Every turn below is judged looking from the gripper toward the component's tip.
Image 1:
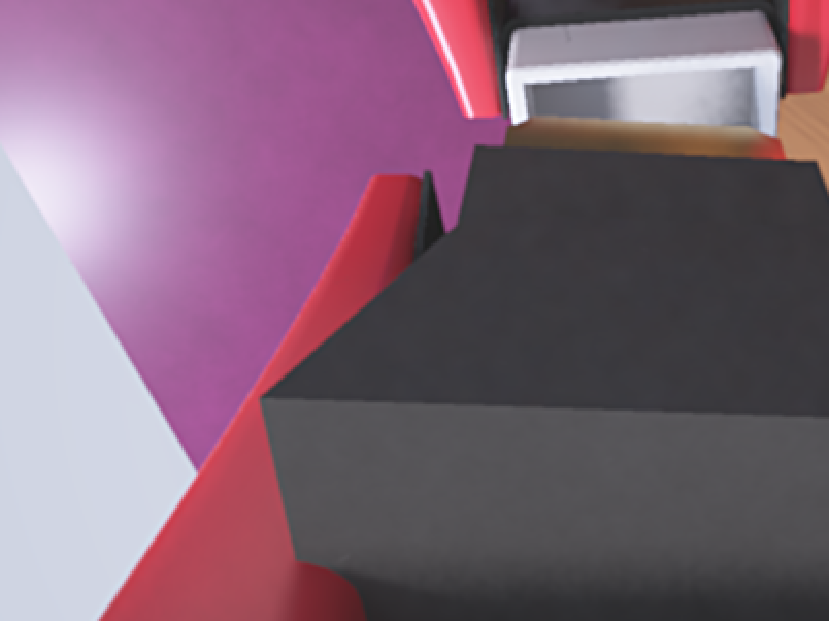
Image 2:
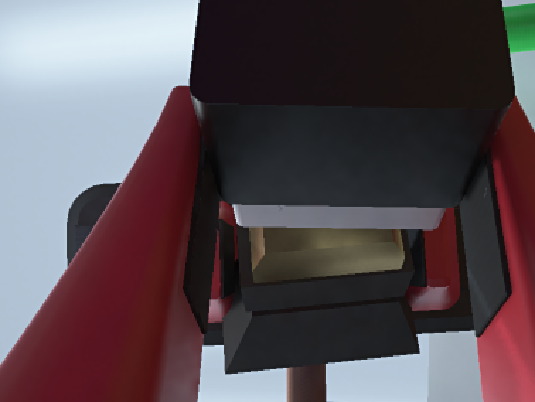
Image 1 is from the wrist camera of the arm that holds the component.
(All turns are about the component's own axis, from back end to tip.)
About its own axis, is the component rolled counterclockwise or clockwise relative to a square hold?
Clockwise
